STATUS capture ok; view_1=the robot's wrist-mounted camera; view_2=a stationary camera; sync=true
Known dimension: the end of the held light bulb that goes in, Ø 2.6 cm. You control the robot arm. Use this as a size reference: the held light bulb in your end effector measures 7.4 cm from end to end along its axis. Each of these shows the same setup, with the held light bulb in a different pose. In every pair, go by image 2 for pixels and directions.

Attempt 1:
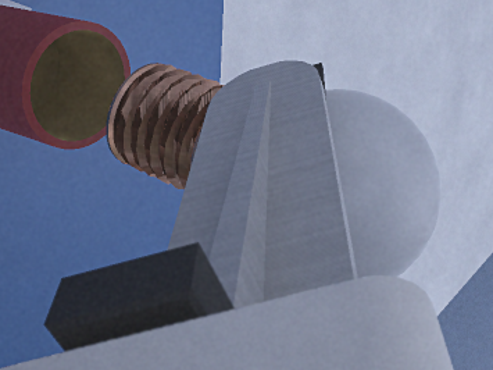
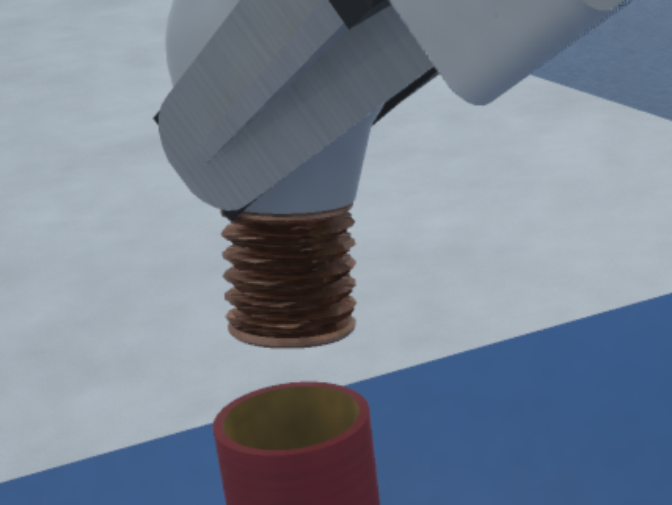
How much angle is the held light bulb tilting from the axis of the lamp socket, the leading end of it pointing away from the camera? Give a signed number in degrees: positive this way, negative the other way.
-6
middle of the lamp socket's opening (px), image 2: [291, 416]
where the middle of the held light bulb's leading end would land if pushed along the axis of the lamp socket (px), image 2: [301, 400]
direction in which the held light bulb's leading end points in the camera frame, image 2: [-0.01, 0.92, 0.39]

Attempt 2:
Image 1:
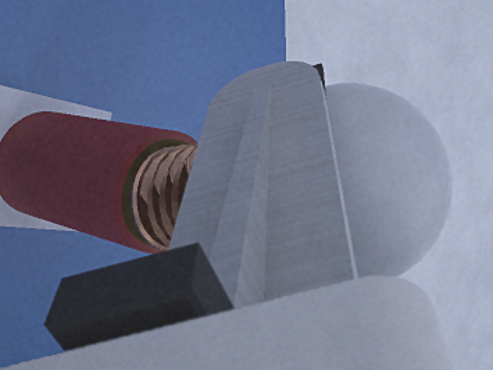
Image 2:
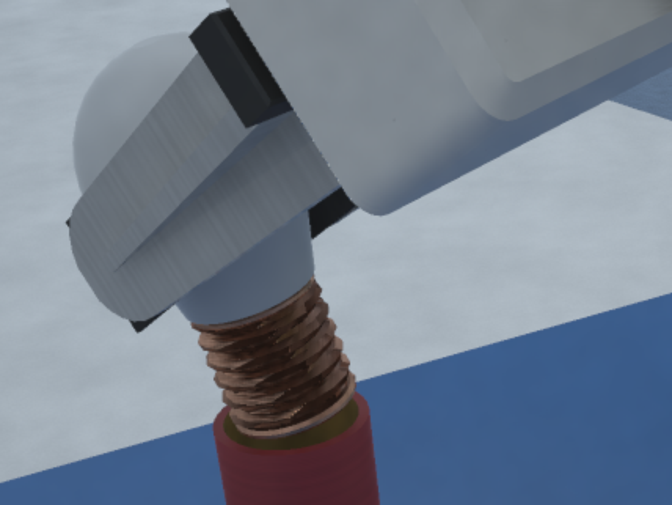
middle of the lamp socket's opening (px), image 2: [291, 416]
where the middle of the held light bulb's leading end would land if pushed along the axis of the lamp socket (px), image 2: [299, 419]
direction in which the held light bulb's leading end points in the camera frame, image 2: [0.29, 0.82, 0.49]

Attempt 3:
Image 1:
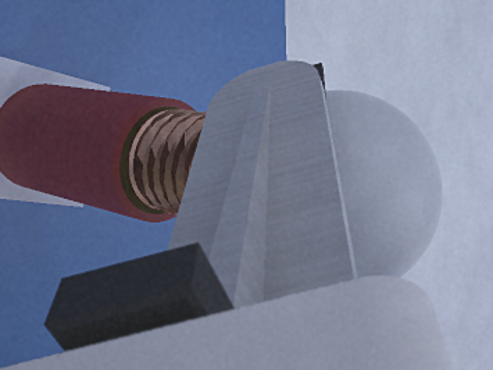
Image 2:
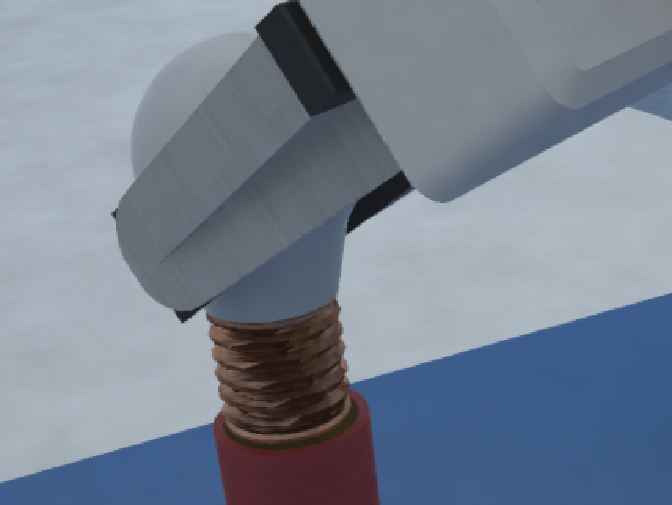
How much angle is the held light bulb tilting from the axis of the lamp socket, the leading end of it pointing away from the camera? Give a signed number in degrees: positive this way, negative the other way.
0
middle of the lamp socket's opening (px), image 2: [291, 416]
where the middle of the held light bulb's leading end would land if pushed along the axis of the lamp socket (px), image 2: [288, 416]
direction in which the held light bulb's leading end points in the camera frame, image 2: [0.07, 0.86, 0.50]

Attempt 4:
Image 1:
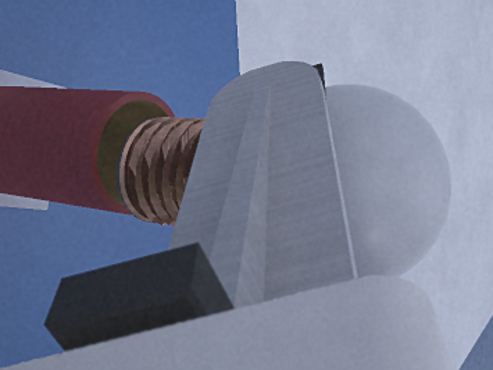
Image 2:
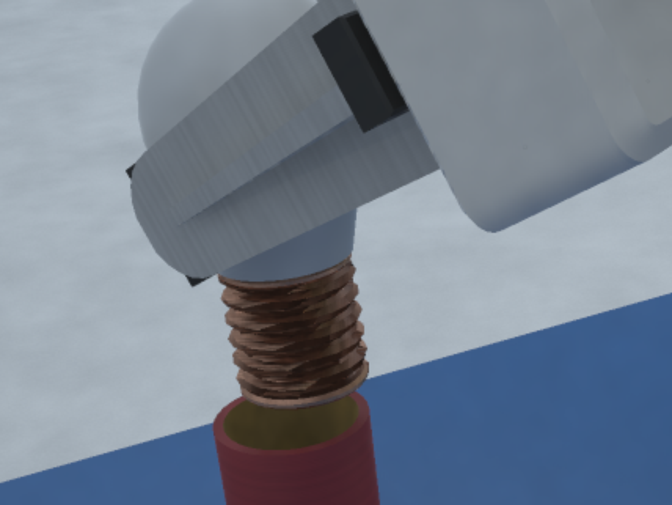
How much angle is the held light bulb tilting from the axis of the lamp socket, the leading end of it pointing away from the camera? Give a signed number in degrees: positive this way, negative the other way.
-2
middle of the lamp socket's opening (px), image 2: [291, 416]
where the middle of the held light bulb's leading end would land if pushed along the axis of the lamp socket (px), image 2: [310, 422]
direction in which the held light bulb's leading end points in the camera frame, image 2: [0.10, 0.87, 0.48]
